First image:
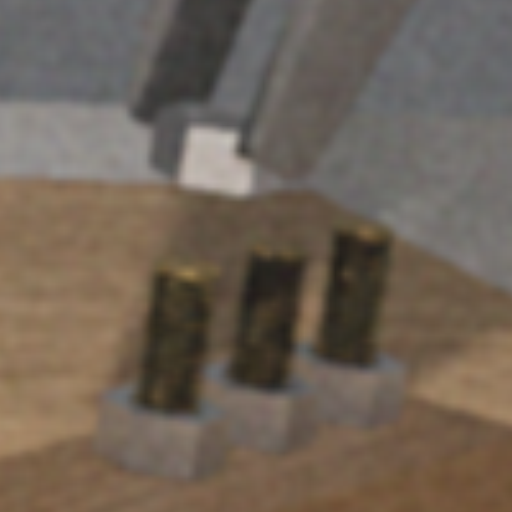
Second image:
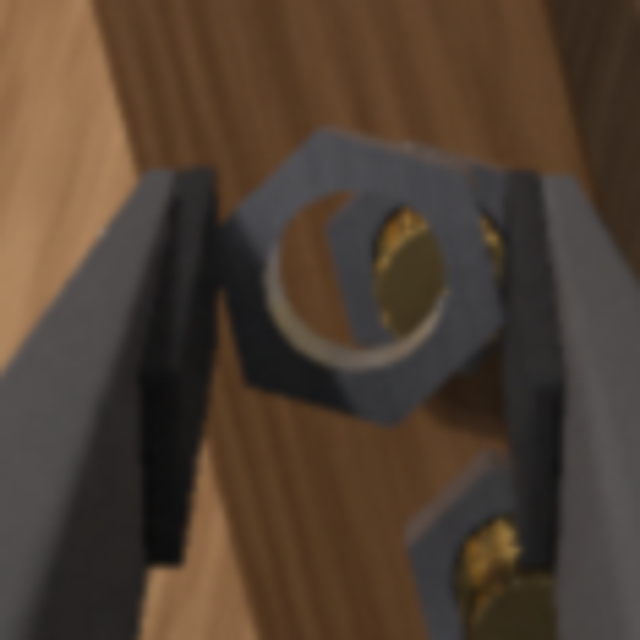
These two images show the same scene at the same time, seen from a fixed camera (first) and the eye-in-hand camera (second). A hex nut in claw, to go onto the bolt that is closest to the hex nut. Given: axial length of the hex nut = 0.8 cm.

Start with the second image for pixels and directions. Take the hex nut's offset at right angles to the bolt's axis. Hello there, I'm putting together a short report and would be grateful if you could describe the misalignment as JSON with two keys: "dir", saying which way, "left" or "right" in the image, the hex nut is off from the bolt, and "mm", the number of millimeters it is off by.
{"dir": "left", "mm": 5.5}

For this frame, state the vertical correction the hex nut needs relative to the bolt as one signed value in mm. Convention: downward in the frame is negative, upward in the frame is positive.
-3.2 mm

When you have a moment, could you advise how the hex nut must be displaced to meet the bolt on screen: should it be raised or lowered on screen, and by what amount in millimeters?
Lowered, 3.2 mm
